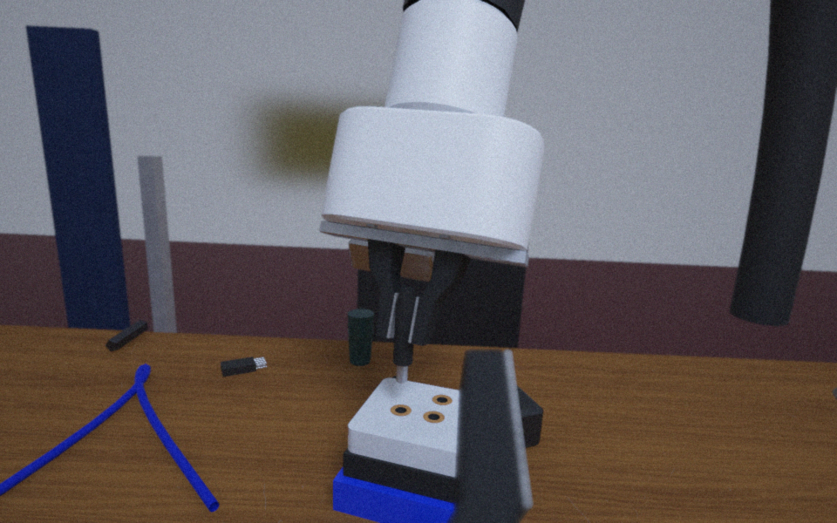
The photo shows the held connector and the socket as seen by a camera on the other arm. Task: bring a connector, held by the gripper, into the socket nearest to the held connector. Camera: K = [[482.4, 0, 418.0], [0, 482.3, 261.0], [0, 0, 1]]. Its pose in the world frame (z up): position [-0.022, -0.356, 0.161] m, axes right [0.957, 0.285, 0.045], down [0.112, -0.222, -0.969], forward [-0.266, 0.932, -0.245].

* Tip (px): (401, 381)
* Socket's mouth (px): (400, 410)
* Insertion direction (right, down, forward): [-0.05, 0.97, 0.24]
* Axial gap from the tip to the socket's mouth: 16.0 mm
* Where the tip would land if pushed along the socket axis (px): (400, 410)

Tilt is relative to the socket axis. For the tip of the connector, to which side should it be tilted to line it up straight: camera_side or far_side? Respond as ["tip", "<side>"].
["tip", "camera_side"]

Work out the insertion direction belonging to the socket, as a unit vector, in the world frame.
[0.00, 0.00, -1.00]

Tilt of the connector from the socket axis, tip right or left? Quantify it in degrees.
1 degree left
